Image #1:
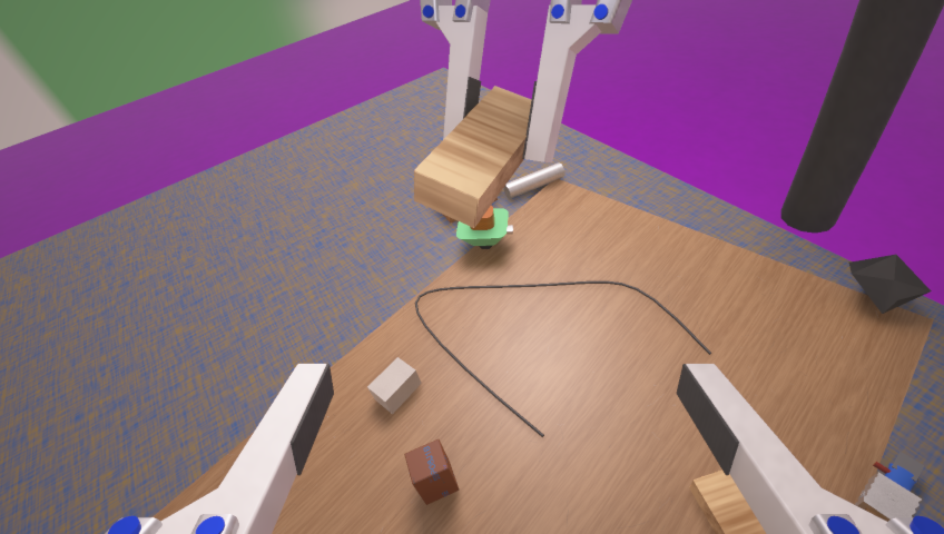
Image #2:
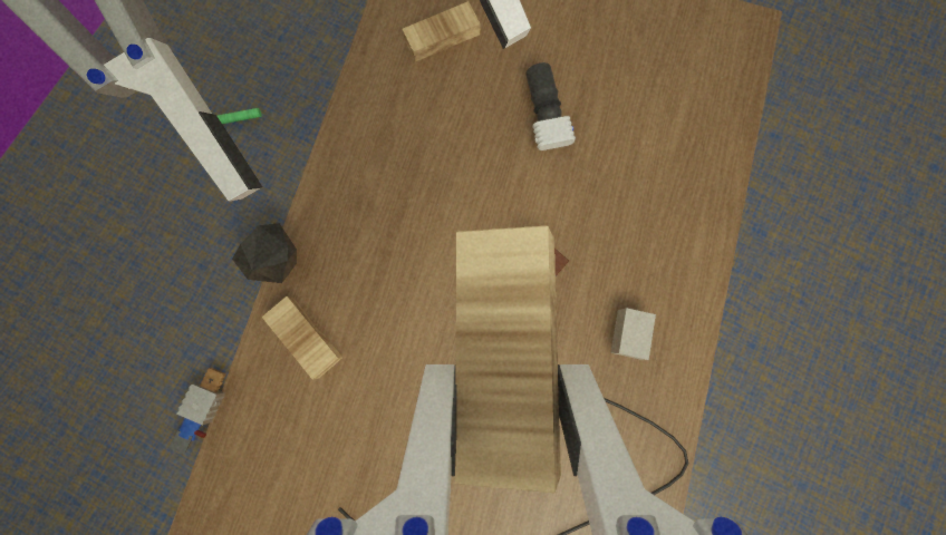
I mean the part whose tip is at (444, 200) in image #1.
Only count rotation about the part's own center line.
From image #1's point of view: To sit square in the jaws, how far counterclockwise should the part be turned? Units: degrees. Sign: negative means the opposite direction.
16

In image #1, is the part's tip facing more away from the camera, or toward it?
toward

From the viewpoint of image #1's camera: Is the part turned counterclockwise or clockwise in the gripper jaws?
clockwise
